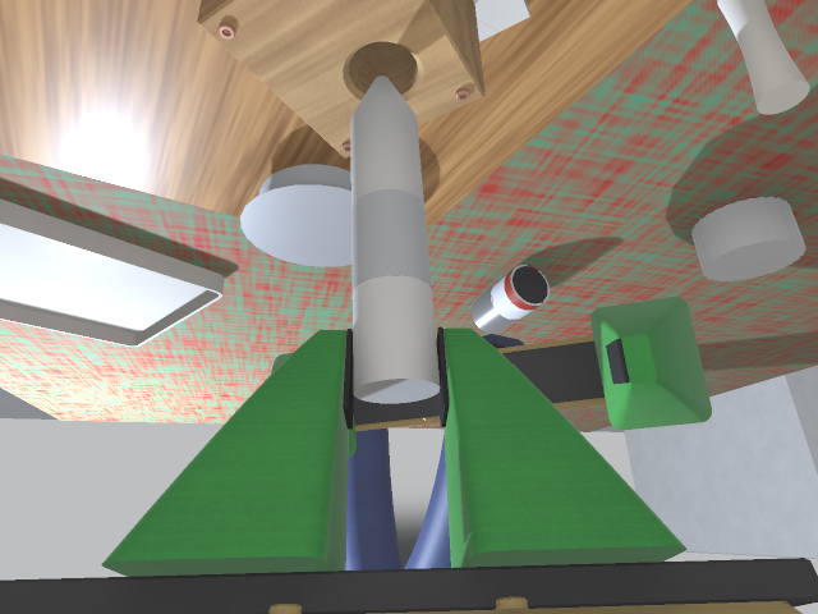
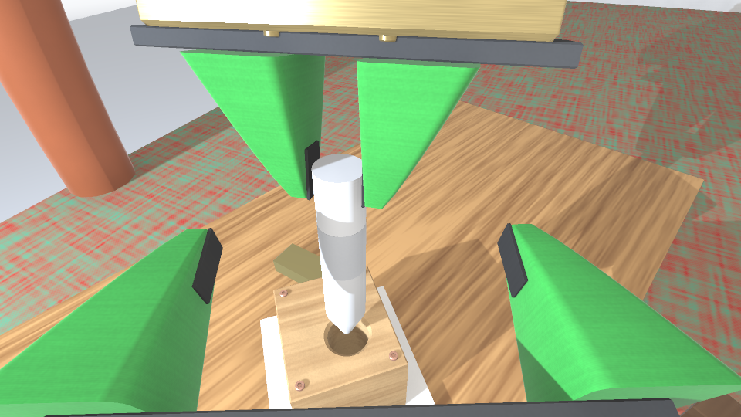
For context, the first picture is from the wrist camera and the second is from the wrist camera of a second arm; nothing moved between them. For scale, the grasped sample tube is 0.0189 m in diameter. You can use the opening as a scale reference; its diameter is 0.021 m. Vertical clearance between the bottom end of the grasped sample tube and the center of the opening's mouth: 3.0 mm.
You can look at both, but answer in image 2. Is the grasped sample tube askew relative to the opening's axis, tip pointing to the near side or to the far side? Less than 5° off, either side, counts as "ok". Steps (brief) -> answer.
If it were straight, the grasped sample tube would be seen about 33° from end-on
It's seen about 34° from end-on
Its back end leans 34 - 33 = 1° to the far side, so its tip points to the near side
Answer: ok
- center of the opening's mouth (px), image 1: (383, 75)
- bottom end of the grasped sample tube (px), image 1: (381, 82)
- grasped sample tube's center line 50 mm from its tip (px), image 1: (388, 220)
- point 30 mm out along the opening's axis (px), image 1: (384, 155)
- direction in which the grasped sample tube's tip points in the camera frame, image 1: [-0.06, -0.90, 0.43]
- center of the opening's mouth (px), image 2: (347, 333)
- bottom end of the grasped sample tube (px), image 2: (346, 329)
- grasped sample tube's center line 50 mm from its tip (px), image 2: (343, 259)
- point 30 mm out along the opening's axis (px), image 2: (343, 296)
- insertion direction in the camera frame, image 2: [0.03, 0.77, 0.64]
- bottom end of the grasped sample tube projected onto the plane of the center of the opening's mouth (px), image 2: (347, 332)
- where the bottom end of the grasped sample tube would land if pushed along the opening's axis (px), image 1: (381, 75)
